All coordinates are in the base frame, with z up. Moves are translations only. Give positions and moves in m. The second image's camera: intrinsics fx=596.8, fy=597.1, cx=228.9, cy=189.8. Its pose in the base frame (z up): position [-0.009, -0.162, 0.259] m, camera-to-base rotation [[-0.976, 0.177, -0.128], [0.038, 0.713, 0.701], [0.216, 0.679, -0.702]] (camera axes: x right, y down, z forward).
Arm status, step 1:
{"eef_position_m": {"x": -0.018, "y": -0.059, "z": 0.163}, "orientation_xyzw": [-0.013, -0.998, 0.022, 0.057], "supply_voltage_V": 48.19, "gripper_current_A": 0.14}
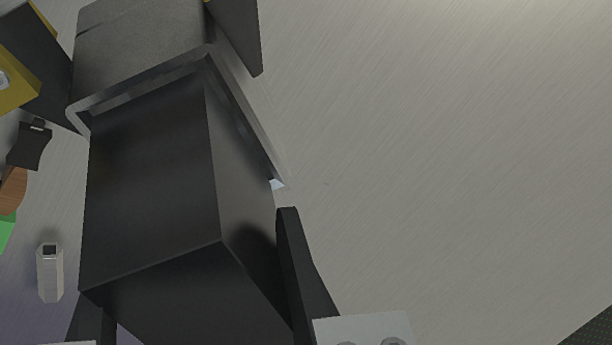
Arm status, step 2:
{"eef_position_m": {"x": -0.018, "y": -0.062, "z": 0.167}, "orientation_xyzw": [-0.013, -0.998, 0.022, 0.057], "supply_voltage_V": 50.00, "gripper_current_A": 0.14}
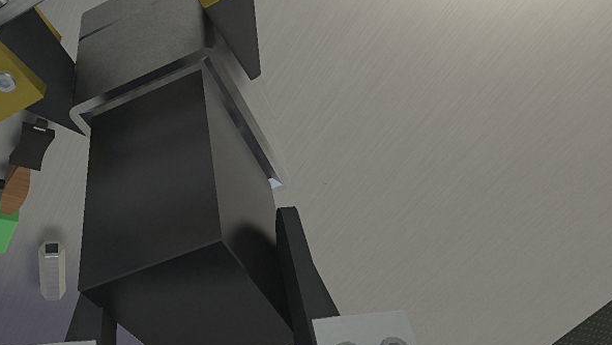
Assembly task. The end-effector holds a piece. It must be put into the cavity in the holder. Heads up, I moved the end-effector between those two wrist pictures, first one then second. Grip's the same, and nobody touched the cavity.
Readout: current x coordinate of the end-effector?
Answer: -0.018
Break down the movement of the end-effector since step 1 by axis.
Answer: {"x": 0.000, "y": -0.003, "z": 0.004}
